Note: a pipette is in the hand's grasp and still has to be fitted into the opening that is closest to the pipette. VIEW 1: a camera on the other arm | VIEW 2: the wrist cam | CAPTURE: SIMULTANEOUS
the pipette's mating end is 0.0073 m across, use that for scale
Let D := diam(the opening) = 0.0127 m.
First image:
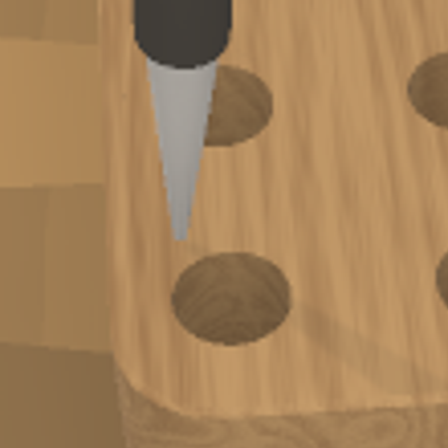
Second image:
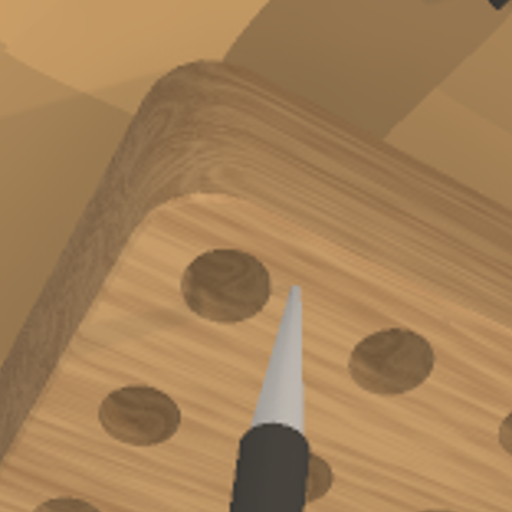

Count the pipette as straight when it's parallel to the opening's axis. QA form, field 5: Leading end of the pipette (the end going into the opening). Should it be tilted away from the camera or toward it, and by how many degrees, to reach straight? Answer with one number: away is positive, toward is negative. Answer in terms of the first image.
-5°

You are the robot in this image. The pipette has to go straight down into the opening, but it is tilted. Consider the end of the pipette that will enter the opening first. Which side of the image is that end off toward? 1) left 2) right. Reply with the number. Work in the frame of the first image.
1

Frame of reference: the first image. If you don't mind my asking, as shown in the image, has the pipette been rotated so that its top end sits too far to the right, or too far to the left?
Its top end sits 4° too far to the right.

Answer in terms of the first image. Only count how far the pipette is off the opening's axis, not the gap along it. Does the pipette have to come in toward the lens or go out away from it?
in
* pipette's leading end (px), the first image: (180, 235)
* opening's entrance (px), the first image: (231, 297)
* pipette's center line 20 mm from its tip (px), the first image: (181, 110)
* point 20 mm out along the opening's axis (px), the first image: (222, 163)
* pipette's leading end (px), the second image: (295, 289)
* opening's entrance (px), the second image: (226, 287)
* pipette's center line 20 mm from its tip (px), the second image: (282, 388)
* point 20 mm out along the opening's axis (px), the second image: (224, 384)
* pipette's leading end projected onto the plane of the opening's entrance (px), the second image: (295, 285)
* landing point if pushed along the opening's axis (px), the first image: (180, 240)

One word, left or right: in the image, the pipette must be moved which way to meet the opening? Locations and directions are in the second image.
left
